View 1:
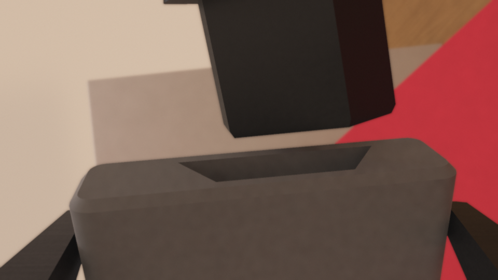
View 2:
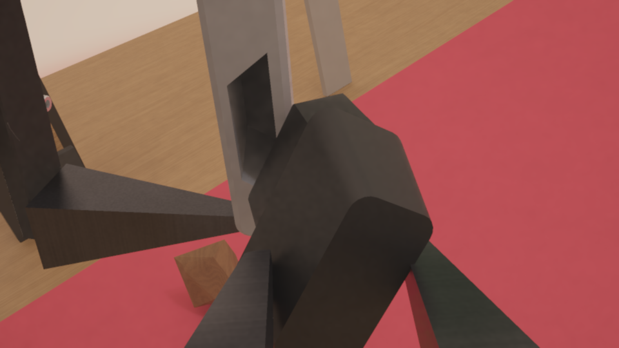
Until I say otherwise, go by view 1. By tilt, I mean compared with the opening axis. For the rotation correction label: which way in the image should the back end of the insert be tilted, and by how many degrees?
Right, 10°
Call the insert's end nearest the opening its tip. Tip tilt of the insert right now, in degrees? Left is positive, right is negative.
-10°
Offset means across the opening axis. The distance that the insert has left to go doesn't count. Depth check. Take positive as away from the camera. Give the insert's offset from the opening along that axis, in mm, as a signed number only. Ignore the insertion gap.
+8
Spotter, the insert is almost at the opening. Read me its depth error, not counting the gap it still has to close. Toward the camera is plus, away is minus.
-8 mm
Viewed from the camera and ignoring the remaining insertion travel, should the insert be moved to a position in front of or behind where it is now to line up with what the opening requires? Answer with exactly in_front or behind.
in_front
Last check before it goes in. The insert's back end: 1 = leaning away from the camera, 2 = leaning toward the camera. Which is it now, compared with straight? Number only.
1
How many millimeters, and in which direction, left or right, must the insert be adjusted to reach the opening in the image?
3 mm, left
